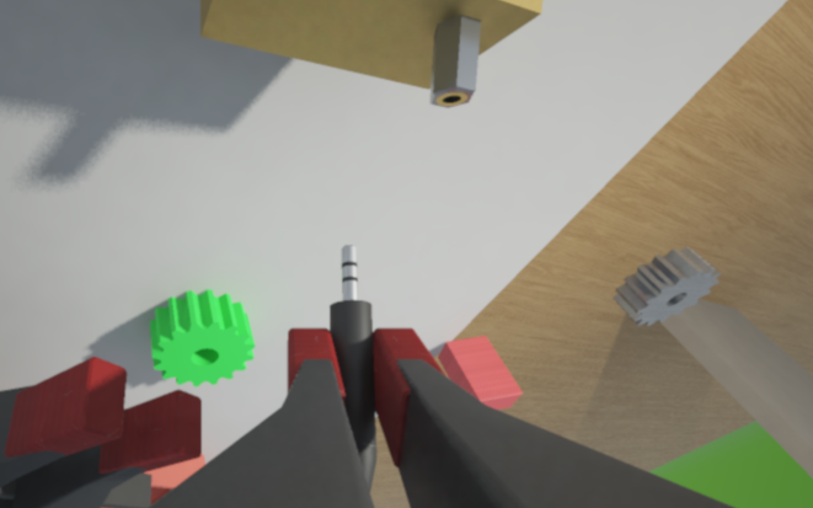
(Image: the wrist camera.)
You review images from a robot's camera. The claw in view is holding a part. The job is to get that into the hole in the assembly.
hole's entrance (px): [451, 99]
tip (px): [348, 246]
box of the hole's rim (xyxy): [442, 95, 461, 103]
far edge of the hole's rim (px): [450, 103]
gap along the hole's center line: 31.2 mm
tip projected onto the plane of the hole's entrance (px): [355, 101]
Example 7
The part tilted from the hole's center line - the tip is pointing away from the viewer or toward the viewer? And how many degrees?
away, 16°
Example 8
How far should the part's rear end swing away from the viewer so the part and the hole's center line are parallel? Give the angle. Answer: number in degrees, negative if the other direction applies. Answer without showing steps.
16
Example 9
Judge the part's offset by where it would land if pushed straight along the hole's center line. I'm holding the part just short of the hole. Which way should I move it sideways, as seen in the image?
Right.
